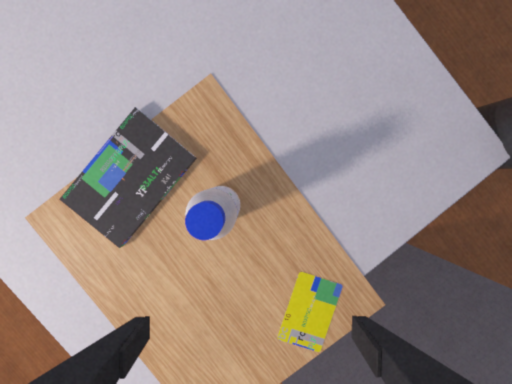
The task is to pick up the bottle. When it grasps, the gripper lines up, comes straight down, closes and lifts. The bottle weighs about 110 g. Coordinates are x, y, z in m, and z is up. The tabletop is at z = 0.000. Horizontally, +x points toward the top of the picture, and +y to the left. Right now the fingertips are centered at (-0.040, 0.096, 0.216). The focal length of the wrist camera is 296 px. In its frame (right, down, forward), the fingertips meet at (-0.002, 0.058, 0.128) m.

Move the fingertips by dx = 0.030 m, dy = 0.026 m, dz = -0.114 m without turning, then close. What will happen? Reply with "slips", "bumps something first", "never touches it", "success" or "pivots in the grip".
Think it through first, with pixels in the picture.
Open fingertips: (165, 219) and (273, 219)
Their height above the table: 0.102 m
Way in: clear.
The fingers overlap it by 0.023 m from their tips.
Width at the pads: 0.031 m
Once gripped, the pads press on it about 15° from head-on.
Weight: about 110 g
Center of mass: (215, 210), 0.002 m horizontally from the middle of where it's gripped
The pads can hold that.
Answer: success

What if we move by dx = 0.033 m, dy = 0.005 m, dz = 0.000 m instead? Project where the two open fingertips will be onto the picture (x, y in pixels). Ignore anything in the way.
(136, 251) and (340, 251)

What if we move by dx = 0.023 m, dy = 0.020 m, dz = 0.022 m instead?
(69, 293) and (315, 293)
